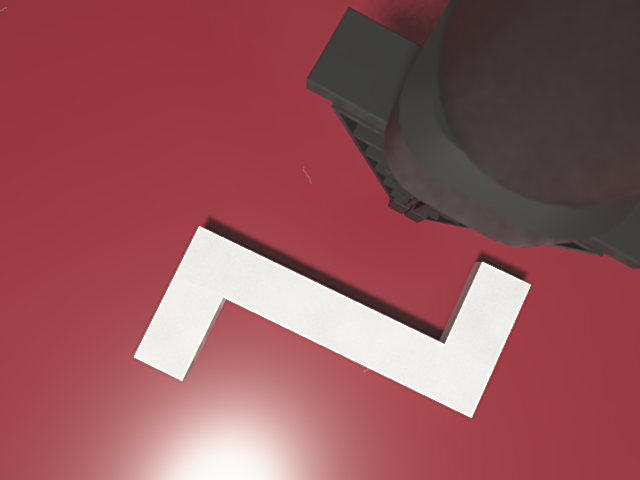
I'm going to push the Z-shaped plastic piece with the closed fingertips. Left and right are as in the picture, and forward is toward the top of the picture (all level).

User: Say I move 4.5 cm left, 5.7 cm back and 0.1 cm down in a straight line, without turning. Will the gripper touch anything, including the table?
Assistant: Yes.
